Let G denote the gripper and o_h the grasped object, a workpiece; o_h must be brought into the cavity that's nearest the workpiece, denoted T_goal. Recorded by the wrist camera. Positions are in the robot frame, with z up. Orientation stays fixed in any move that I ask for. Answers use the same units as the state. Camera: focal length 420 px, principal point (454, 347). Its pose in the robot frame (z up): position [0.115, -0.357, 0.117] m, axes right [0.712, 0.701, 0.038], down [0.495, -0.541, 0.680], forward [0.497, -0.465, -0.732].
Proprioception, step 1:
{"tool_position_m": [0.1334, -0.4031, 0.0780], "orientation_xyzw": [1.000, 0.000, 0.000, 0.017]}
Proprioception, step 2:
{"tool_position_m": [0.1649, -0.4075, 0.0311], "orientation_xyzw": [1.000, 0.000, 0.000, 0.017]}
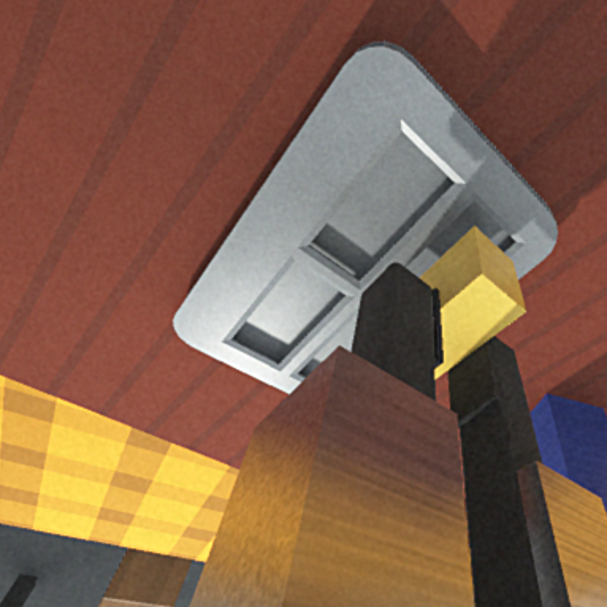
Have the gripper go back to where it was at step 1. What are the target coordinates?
[0.1334, -0.4031, 0.0780]
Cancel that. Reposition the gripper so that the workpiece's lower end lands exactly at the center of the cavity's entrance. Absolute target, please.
[0.1646, -0.4066, 0.0228]
